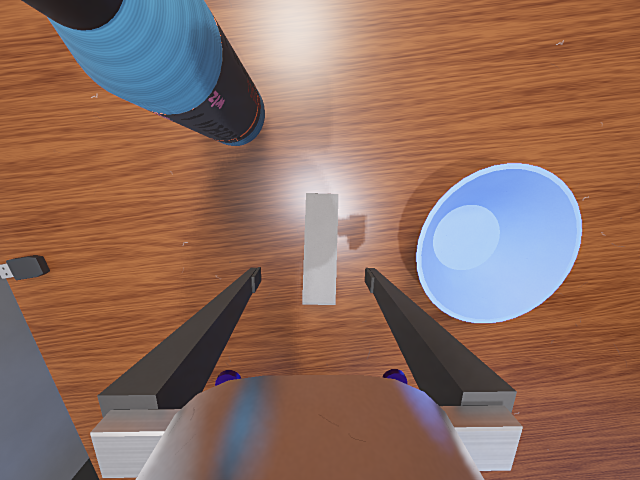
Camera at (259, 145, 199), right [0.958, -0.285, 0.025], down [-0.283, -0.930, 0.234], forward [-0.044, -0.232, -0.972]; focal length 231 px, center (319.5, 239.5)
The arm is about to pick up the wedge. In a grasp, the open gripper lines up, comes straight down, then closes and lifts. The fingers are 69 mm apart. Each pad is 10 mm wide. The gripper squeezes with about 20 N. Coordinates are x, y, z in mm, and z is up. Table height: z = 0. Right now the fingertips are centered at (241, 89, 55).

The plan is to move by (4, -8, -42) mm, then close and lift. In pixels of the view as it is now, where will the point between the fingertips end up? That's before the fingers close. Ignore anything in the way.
(321, 262)

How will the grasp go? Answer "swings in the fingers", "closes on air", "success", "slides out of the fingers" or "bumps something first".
success

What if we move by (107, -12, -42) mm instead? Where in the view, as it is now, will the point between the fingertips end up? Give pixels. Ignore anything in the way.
(439, 232)

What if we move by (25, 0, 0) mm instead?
(349, 263)

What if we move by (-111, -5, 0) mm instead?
(162, 324)

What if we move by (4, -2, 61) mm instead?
(323, 332)

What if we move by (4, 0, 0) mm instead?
(319, 272)

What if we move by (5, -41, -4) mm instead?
(336, 320)

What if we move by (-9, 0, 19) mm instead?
(298, 290)
